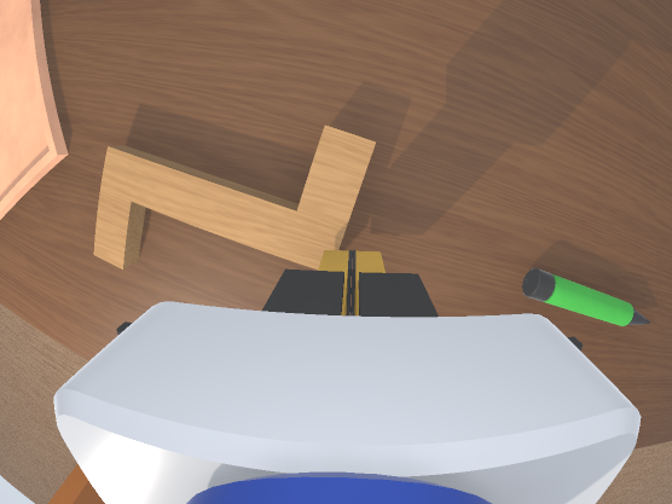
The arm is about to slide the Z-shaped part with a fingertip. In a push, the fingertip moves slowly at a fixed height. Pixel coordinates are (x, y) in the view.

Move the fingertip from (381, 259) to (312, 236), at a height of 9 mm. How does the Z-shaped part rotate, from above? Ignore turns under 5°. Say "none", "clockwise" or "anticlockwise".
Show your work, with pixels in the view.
In the view, it goes mostly left.
The center of mass is at (211, 202).
The push's line passes through the center of mass.
Pushing left, through the center of mass, slides it with almost no turn.
Answer: none
